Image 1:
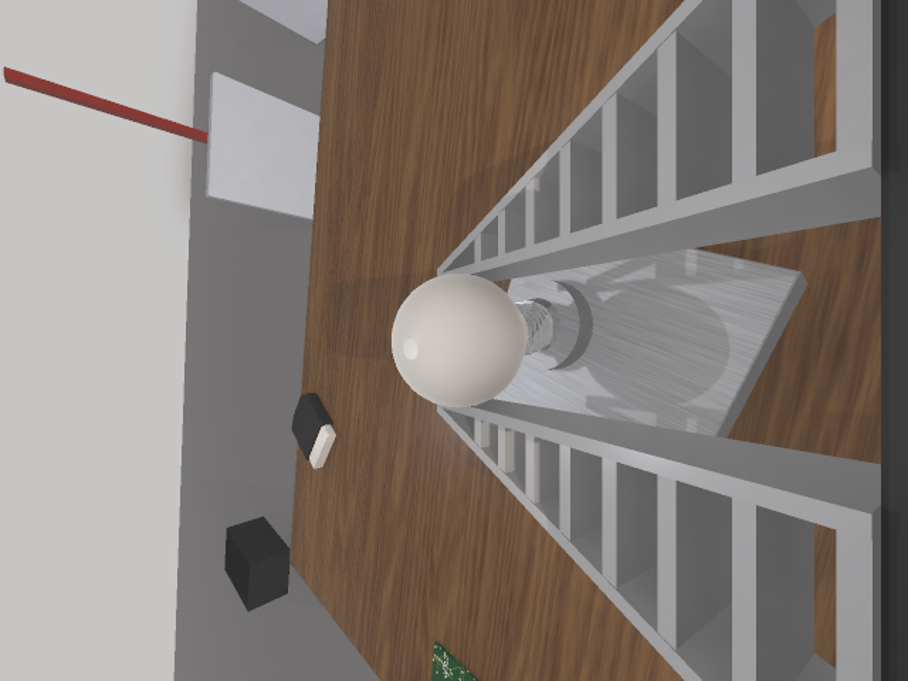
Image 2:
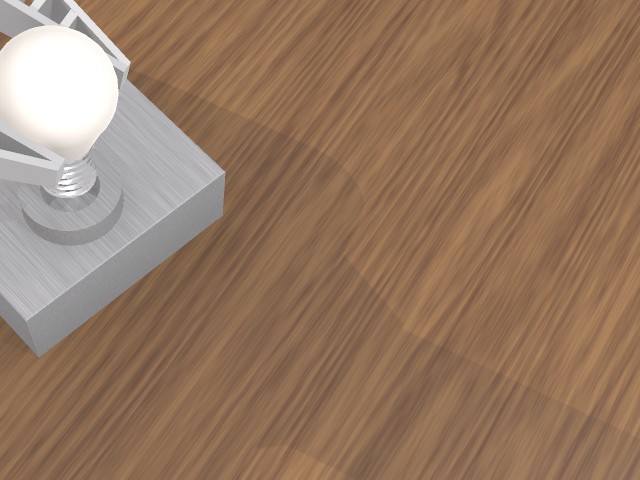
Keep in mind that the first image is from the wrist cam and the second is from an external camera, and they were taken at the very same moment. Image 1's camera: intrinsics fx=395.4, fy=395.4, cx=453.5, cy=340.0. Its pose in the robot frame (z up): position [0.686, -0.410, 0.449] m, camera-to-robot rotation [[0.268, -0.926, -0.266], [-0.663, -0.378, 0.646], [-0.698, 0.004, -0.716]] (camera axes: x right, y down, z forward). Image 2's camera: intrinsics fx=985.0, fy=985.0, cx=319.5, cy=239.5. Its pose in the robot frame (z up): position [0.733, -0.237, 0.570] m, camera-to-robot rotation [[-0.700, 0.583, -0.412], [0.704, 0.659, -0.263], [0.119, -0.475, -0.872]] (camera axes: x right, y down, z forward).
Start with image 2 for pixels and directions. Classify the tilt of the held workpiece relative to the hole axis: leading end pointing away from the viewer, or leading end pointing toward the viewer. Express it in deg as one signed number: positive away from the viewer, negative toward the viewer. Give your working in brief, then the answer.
Leading end at x=68, y=177
30 mm back along its center line: x=55, y=91
If it were straight, that would be at x=54, y=105
The difference has a component of 14.1 px away from the viewer
At about 3.68 px/mm, that's 14.1 / 3.68 = 3.8 mm
Its back end leans asin(3.8 / 30) = 7° that way, so its leading end points toward the viewer
Final answer: -7
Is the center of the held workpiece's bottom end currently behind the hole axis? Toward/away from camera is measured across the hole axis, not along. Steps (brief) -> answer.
Image 2: leading end at x=68, y=177, hole at x=70, y=186
Image 1: leading end at x=531, y=326, hole at x=536, y=324
Let g be the gap along the axis, d the offset away from image 2's camera, and s the offset to the right in image 2
s ≈ 0.1 mm
In image 2 it looks 2.2 mm out along the axis: 0.53 g + 0.85 d = 2.2
In image 1 it looks 1.1 mm out along the axis: 0.54 g - 0.57 d + 0.62 s = 1.1
Solving: g = 2.8 mm, d = 0.8 mm
Final answer: Yes
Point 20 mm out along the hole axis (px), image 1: x=490, y=322
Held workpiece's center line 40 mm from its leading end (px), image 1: x=427, y=346
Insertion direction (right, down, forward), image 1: [0.70, 0.00, 0.72]
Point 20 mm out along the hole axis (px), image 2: x=61, y=141
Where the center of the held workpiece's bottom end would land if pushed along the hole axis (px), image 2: x=69, y=183
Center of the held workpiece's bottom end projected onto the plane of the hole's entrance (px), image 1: x=537, y=327
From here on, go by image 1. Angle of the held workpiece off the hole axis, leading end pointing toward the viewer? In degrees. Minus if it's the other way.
-4
